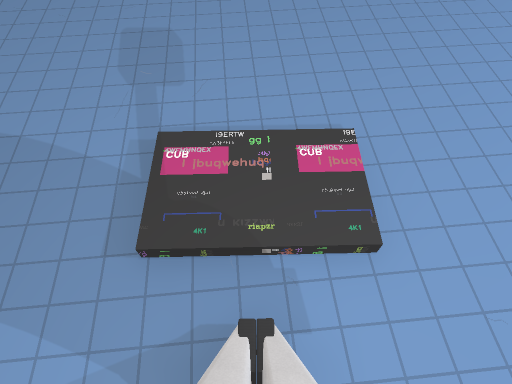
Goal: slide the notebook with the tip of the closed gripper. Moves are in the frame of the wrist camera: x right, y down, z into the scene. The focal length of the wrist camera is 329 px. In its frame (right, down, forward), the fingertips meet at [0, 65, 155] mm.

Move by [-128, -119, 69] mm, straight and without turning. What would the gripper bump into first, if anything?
The notebook
